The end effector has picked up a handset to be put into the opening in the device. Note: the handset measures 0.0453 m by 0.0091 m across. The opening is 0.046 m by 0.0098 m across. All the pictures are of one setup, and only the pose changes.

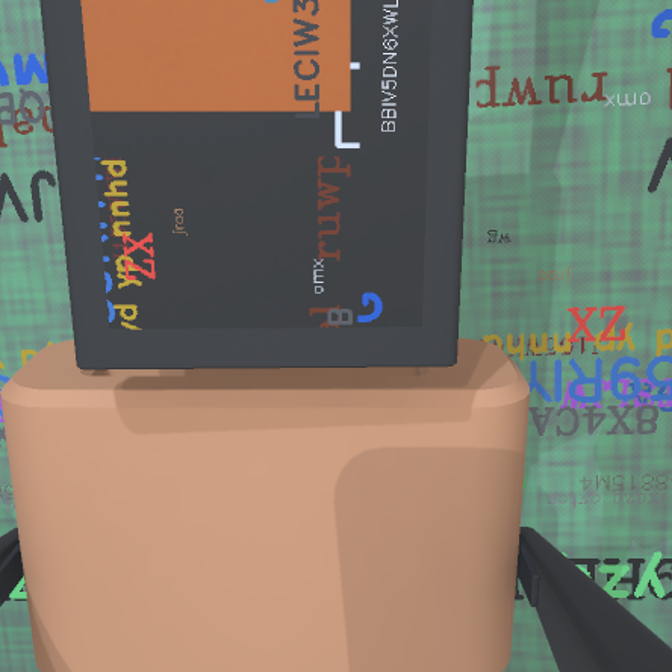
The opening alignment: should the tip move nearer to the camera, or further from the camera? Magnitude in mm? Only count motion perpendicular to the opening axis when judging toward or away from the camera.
16 mm further
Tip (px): [269, 357]
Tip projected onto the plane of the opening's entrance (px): [270, 402]

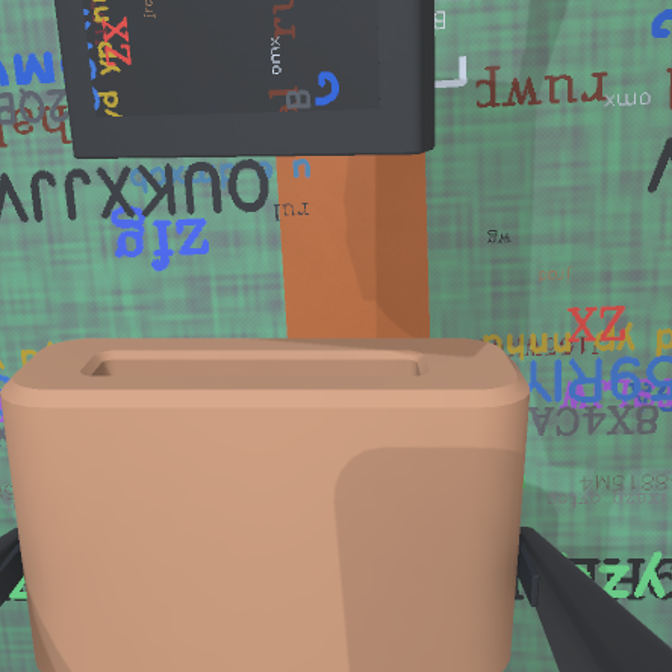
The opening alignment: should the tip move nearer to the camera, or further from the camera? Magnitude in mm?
7 mm further
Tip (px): [248, 154]
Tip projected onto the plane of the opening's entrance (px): [256, 379]

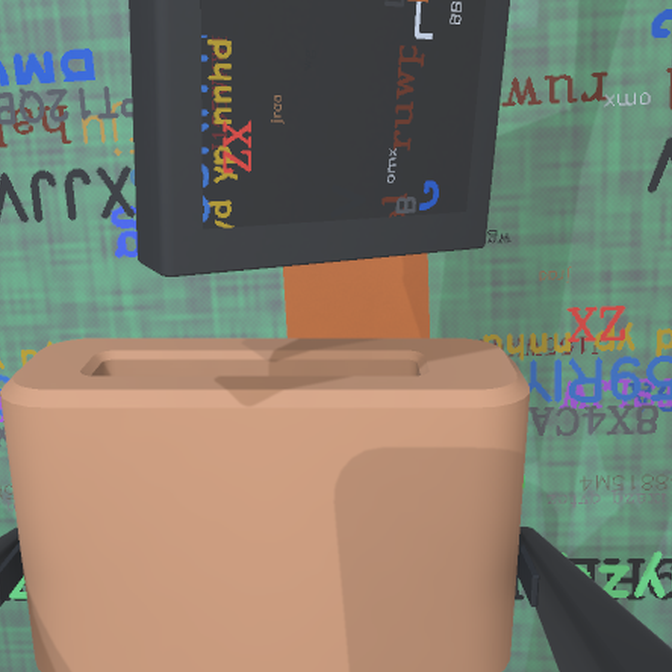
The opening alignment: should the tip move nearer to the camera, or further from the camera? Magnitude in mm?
12 mm further
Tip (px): [324, 253]
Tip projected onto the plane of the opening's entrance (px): [325, 390]

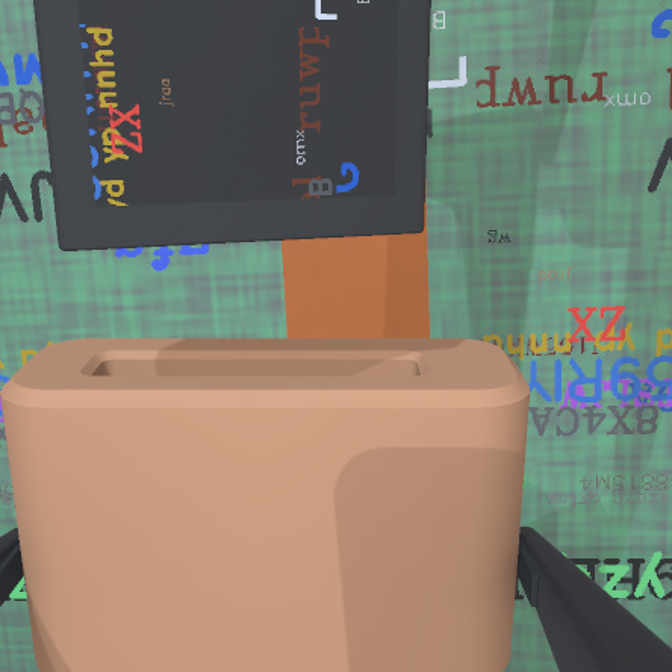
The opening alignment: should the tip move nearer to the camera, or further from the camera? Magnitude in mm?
8 mm further
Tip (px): [246, 236]
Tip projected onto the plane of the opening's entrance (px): [251, 381]

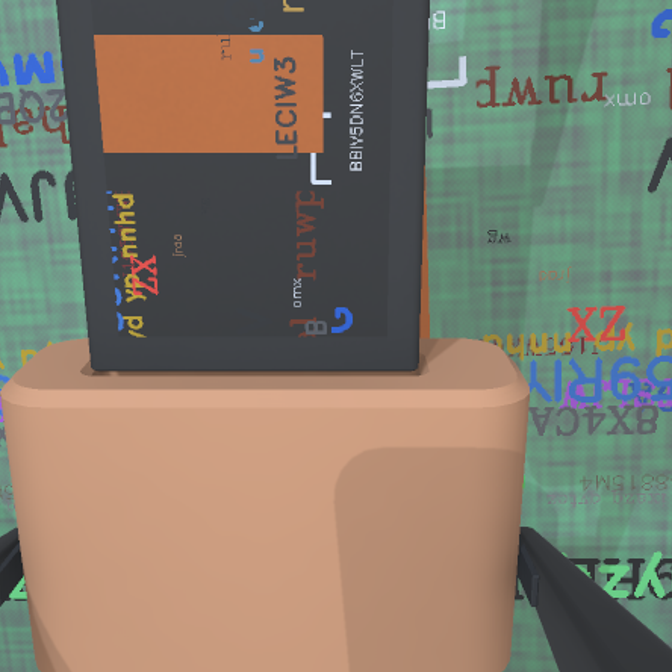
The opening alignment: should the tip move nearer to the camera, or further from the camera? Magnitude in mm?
0 mm
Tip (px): [257, 361]
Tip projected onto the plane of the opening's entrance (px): [257, 362]

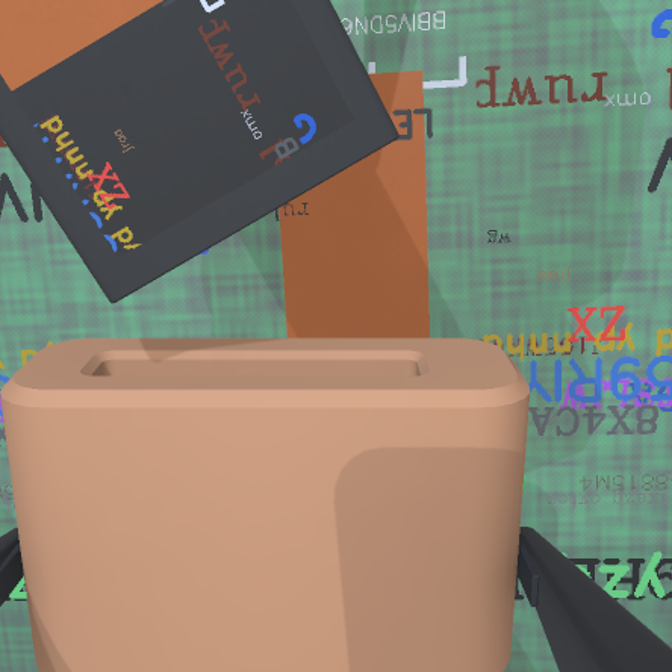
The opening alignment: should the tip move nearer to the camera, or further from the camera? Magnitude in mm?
4 mm nearer
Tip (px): [254, 218]
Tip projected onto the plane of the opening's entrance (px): [258, 354]

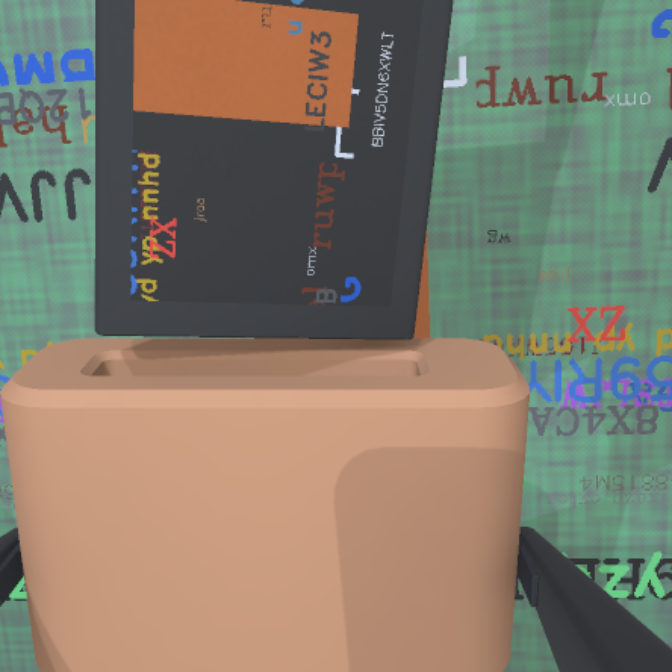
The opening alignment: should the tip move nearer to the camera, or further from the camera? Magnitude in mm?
3 mm nearer
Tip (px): [257, 329]
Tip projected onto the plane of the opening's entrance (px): [258, 355]

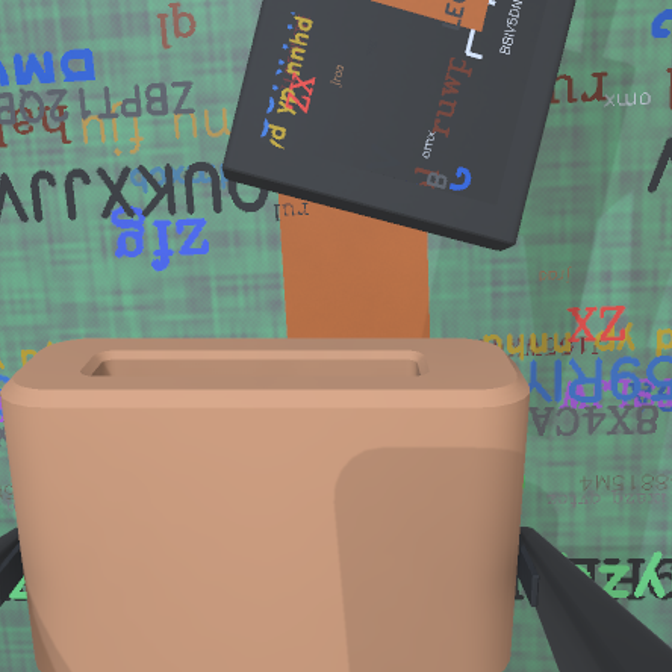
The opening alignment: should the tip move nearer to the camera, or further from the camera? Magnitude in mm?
16 mm nearer
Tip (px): [367, 211]
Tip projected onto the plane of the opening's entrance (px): [366, 330]
